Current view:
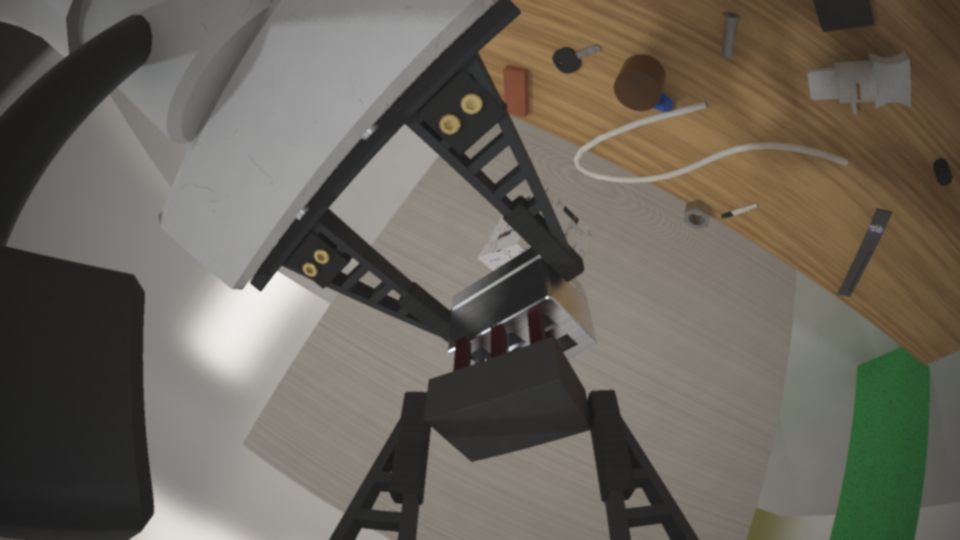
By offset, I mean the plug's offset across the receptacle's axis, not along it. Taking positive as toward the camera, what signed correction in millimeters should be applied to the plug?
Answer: -6.0 mm

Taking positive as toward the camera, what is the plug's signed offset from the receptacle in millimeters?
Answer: +6.0 mm

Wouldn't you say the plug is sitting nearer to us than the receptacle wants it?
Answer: Yes

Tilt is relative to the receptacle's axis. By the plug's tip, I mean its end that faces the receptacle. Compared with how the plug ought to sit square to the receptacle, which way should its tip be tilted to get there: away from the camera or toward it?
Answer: Toward it

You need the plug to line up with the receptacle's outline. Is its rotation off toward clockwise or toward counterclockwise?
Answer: It's off toward clockwise.

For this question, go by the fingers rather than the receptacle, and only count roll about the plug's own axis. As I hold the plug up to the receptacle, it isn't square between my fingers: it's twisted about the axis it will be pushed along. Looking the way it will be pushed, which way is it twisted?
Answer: Counterclockwise

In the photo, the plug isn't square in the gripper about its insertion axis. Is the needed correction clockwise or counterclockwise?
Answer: Clockwise

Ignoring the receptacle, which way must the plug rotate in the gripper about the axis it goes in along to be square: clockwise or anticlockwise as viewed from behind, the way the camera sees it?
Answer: clockwise

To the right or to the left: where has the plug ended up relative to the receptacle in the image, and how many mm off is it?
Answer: To the left, 4.5 mm
